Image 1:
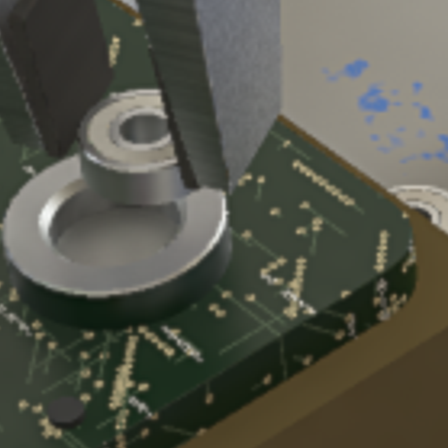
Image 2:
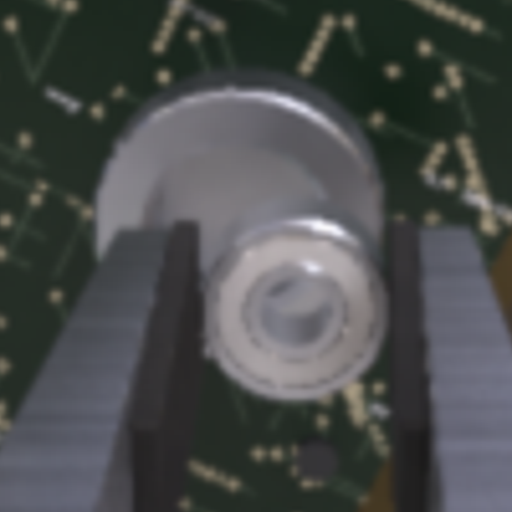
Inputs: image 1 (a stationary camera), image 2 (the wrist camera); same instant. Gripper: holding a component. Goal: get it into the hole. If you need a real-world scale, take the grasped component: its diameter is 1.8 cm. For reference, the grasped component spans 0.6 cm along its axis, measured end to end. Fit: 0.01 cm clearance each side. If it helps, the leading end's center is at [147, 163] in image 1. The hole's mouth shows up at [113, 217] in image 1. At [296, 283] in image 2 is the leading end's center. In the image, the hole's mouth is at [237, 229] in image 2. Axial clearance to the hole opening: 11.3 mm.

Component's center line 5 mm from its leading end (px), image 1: [144, 134]
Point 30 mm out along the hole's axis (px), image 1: [82, 45]
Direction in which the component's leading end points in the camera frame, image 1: [0.04, 0.71, 0.70]
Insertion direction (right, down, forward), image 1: [0.09, 0.69, 0.72]
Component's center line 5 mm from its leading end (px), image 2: [295, 308]
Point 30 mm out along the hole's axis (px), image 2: [207, 399]
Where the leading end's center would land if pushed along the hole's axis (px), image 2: [300, 228]
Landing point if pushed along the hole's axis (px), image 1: [157, 226]
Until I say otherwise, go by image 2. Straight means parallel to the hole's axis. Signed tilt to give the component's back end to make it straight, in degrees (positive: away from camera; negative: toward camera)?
+3°
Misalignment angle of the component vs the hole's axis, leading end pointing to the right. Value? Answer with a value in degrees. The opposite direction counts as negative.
-2
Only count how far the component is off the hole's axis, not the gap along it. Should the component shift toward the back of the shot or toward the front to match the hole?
Toward the back
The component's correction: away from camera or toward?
Away from the camera.
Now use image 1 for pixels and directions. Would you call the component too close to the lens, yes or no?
Yes
